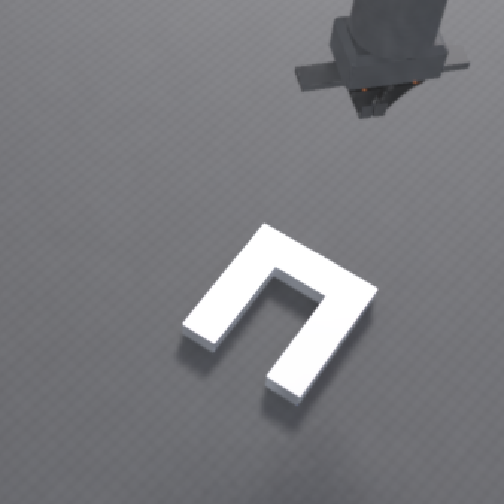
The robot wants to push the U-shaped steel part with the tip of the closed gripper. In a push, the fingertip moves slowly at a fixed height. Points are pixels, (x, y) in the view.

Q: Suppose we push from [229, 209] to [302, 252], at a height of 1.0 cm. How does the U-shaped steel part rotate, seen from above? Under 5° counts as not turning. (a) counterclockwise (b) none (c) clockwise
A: c
